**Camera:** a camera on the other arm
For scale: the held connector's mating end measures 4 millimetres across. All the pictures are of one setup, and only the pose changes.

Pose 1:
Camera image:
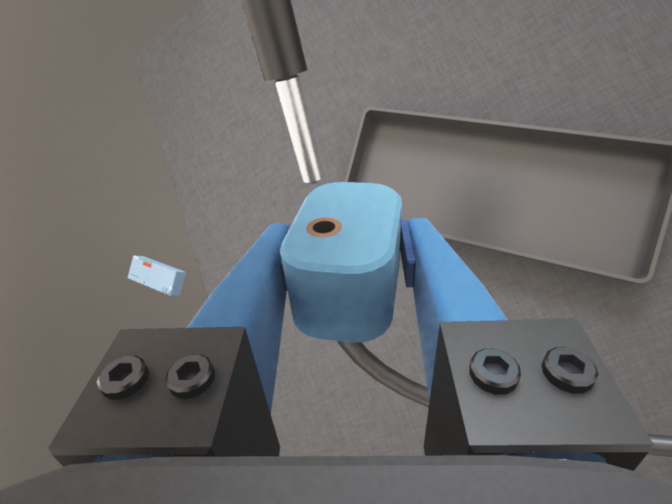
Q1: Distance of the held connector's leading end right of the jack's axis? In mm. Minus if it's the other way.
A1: -0.9
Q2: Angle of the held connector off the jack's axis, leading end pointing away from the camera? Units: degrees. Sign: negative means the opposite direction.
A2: -7.4
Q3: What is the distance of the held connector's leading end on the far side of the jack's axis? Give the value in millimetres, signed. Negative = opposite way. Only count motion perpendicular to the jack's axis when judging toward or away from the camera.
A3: -1.3
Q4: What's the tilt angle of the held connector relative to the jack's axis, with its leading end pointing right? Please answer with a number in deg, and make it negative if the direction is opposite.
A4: 8.5
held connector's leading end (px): (314, 180)
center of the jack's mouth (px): (323, 227)
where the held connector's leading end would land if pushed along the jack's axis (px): (319, 231)
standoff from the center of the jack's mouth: 10.9 mm

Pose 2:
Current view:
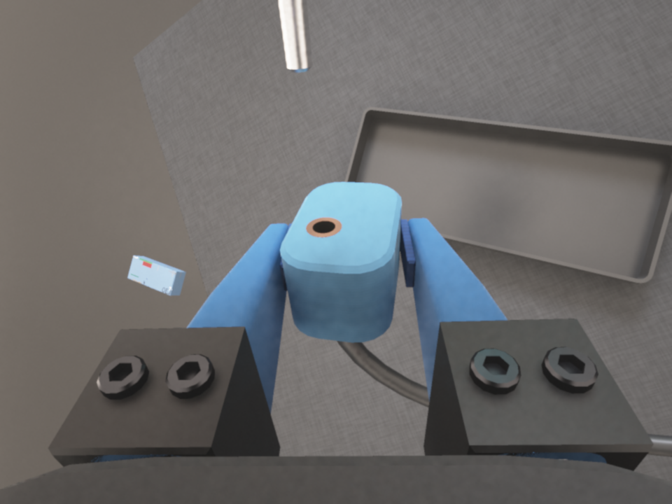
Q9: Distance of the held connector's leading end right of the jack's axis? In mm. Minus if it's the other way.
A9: -1.3
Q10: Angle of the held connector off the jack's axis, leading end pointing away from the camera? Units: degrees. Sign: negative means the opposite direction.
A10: 0.0
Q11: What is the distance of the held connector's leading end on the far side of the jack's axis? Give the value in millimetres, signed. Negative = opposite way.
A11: -1.1
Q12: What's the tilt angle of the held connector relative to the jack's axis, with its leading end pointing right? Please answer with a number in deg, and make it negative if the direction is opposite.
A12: 0.0
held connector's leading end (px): (300, 70)
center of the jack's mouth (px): (323, 227)
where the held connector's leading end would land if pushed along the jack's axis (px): (318, 230)
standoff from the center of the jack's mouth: 29.6 mm

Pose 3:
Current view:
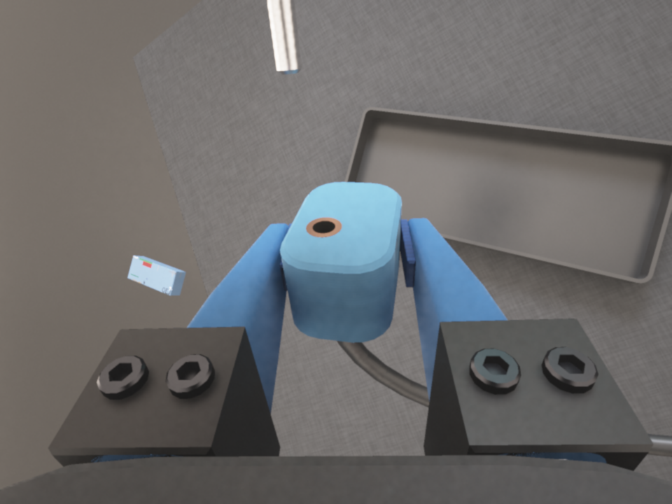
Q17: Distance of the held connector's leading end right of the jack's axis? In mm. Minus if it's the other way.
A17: -3.0
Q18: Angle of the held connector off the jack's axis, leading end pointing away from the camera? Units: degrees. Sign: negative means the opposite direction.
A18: -8.7
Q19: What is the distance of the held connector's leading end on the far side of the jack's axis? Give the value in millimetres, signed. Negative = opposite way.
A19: 1.1
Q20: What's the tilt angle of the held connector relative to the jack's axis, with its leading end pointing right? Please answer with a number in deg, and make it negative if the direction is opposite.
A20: 0.1
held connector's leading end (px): (289, 73)
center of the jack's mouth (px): (323, 227)
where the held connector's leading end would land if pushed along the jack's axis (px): (308, 225)
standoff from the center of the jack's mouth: 28.8 mm

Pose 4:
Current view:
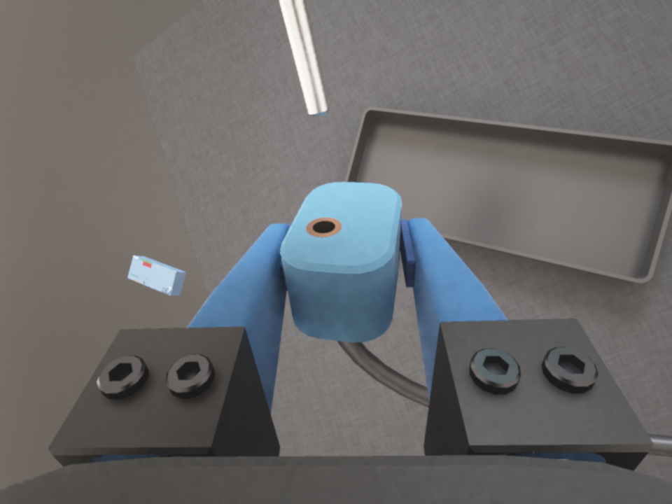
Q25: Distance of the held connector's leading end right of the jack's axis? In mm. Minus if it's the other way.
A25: 1.3
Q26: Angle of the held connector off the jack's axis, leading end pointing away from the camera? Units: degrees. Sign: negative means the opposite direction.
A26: -6.8
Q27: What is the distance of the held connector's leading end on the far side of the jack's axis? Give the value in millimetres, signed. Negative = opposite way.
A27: 1.8
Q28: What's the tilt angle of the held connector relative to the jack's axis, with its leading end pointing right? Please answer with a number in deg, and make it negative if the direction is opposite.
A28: 8.9
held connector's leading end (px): (320, 113)
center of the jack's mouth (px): (323, 227)
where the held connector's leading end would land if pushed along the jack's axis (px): (329, 221)
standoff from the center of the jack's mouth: 21.8 mm
